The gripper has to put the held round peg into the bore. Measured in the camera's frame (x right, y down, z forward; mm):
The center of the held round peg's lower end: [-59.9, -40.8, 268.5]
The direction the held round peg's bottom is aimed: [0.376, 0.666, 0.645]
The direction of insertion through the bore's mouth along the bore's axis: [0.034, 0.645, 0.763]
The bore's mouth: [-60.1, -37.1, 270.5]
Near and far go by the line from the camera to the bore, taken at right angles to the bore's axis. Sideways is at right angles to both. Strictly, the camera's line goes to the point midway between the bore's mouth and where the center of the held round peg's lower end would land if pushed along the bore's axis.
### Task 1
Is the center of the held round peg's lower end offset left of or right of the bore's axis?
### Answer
Right
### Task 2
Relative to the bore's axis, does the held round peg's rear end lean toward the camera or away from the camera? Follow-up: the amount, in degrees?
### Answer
Away, 12 deg
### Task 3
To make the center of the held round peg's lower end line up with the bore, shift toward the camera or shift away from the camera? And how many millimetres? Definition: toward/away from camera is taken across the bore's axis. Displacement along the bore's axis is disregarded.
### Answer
Toward, 1.4 mm
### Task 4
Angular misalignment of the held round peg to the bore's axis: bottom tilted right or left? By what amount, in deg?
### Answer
Right, 17 deg
